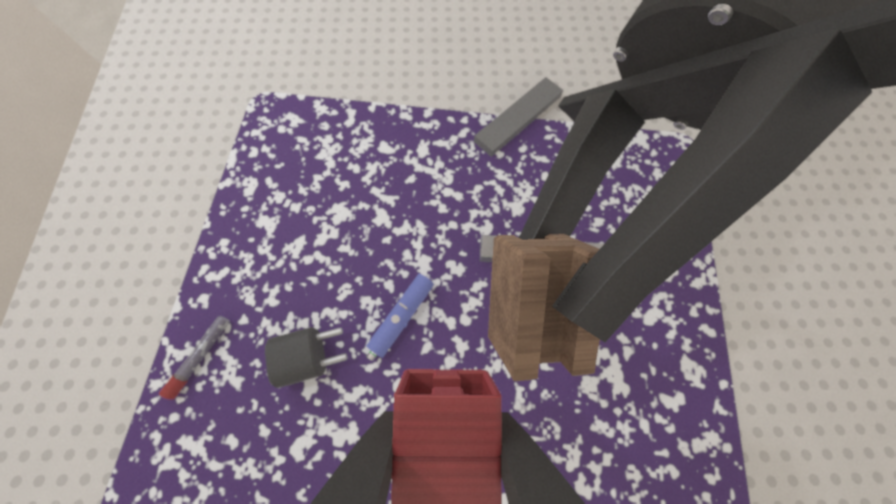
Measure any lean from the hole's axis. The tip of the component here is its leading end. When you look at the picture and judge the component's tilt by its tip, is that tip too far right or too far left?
The tip is too far left.
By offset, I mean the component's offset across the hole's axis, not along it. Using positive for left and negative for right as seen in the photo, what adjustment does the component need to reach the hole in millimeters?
+31 mm
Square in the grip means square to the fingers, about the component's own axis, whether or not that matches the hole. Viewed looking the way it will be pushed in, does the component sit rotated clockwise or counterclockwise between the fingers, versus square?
clockwise
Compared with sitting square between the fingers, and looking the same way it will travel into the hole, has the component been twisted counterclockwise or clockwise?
clockwise
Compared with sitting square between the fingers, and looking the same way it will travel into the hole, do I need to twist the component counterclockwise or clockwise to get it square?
counterclockwise
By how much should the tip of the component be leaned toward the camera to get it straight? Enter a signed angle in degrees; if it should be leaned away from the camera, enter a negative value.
20°
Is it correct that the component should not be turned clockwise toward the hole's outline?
No
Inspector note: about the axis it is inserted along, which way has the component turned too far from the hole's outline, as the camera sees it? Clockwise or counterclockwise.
counterclockwise
